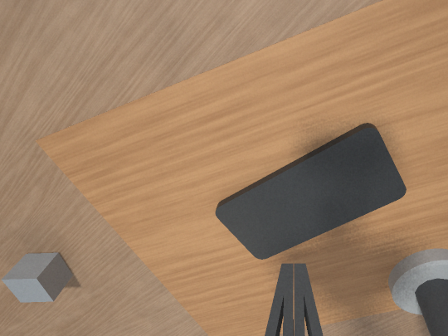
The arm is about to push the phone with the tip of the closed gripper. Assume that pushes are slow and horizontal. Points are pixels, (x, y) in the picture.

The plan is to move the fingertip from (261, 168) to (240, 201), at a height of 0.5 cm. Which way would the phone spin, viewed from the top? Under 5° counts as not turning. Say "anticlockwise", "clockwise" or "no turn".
anticlockwise

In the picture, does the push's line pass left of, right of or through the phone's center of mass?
Left of it

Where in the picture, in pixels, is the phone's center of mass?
(307, 200)

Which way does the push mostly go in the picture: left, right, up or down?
down
